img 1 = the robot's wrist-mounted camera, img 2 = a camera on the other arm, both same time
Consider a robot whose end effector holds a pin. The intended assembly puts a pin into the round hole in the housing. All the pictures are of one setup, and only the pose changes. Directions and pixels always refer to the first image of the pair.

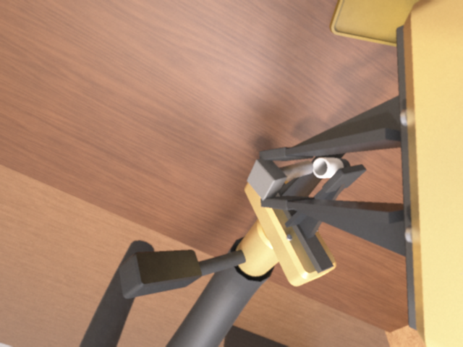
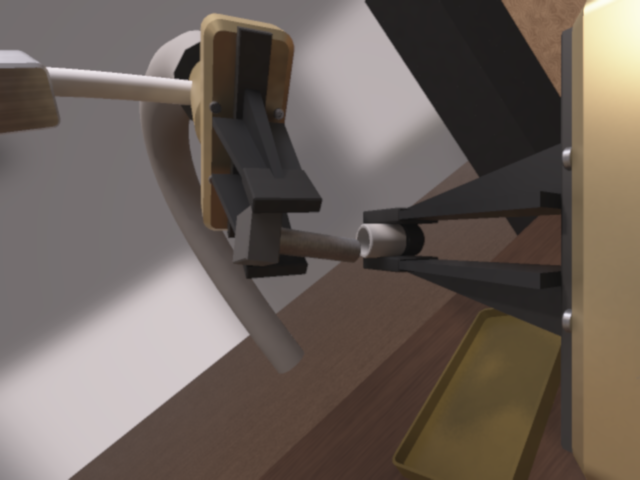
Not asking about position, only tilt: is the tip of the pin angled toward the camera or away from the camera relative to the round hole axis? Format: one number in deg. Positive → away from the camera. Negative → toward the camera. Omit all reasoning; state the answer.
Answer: 1

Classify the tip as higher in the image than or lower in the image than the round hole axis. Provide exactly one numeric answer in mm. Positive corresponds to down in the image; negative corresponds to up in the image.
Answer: -0.4

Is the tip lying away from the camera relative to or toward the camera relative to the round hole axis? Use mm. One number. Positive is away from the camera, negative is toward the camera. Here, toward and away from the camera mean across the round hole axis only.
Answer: 4.9

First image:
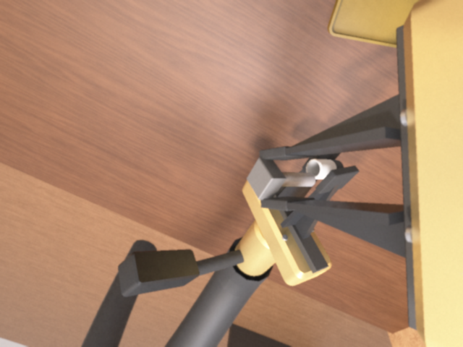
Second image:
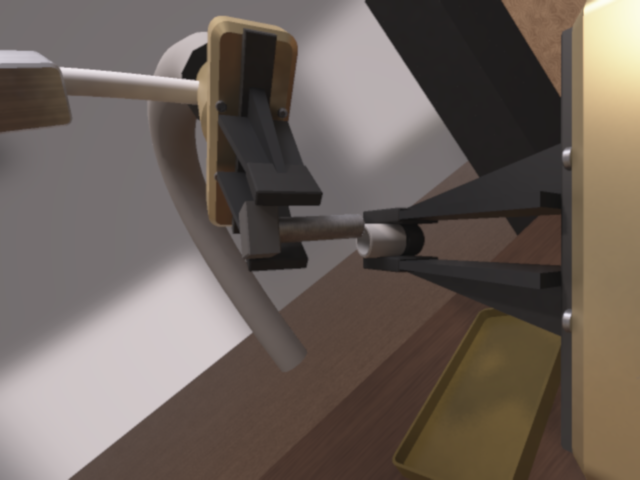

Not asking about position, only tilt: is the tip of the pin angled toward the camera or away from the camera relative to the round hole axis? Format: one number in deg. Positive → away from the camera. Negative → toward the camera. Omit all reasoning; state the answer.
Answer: 0

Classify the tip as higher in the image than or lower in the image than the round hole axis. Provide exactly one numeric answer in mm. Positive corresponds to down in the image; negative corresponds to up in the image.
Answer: 6.6

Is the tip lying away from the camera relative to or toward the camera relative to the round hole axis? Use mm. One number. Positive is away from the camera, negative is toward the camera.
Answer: -0.3

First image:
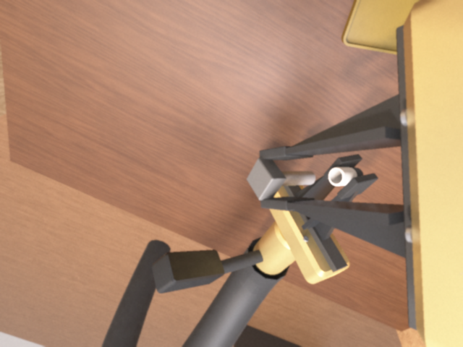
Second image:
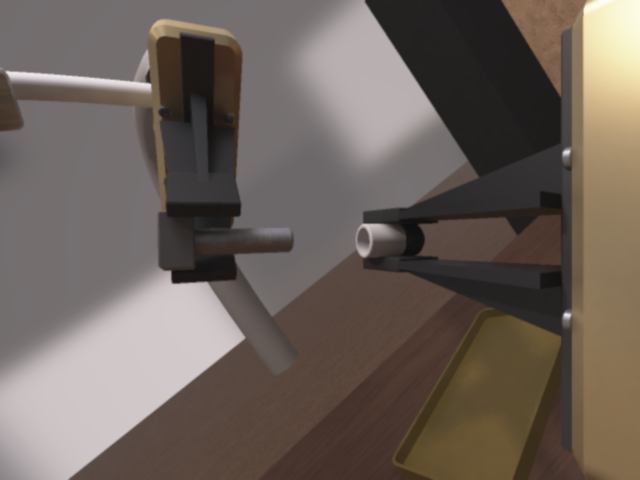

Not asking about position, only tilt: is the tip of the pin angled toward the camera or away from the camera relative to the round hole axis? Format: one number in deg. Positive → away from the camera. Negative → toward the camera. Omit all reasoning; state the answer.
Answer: 1

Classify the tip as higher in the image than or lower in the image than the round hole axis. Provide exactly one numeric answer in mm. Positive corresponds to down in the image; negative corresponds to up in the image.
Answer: 0.1

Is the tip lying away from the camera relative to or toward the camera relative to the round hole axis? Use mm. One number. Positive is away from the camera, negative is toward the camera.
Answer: -1.8
